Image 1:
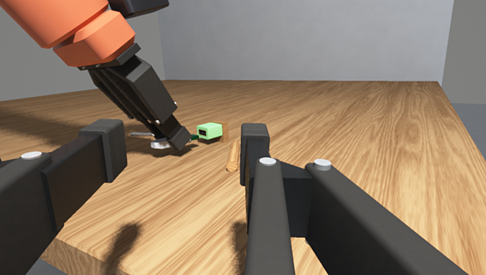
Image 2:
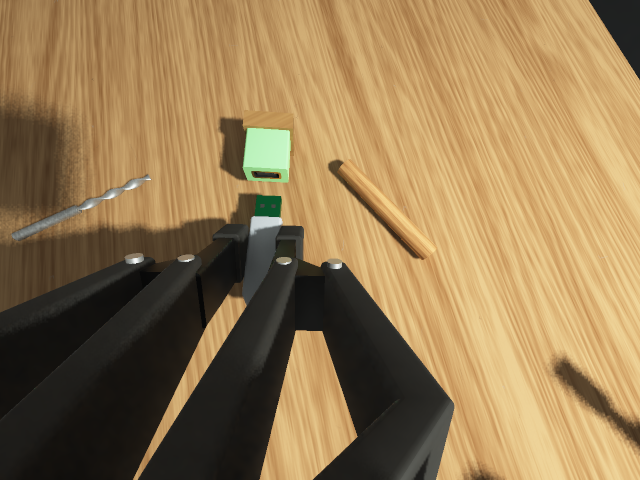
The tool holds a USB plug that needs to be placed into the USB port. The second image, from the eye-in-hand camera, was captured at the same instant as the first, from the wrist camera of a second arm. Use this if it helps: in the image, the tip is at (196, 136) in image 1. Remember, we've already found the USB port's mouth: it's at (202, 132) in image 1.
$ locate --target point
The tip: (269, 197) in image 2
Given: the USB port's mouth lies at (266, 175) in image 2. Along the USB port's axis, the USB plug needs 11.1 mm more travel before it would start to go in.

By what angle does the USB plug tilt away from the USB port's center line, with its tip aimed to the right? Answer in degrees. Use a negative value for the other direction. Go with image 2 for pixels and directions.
+1

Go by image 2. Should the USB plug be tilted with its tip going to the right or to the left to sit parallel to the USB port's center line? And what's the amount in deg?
1 degree left

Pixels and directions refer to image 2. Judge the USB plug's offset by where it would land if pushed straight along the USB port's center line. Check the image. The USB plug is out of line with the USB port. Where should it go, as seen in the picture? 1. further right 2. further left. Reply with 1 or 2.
2

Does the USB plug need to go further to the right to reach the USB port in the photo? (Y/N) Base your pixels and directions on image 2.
N

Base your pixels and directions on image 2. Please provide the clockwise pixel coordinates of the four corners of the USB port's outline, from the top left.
(253, 172), (278, 173), (279, 178), (255, 176)

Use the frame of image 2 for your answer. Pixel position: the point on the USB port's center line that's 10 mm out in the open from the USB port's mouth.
(265, 193)

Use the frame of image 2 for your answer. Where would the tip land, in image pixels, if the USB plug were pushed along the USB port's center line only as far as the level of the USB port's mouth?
(271, 177)

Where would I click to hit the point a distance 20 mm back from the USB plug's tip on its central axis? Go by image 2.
(265, 235)

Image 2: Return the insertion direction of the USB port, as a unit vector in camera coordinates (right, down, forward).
[0.02, -0.96, 0.26]

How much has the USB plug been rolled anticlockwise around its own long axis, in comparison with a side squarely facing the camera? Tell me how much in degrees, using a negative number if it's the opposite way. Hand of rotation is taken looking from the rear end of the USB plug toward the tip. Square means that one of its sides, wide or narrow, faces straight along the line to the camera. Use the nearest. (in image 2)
+11

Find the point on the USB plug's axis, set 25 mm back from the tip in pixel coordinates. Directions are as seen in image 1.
(177, 140)

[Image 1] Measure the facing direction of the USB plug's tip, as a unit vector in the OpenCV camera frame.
[0.71, -0.17, 0.69]

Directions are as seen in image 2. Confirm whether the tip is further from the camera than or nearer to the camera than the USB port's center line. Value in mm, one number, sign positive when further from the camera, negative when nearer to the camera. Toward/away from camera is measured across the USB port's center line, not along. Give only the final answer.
+1.5

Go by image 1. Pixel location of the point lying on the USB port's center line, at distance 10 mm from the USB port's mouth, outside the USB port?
(195, 134)

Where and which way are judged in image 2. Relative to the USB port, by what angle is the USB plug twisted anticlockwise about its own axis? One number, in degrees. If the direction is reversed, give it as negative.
+3

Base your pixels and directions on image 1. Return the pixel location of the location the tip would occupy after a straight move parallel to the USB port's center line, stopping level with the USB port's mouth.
(203, 134)
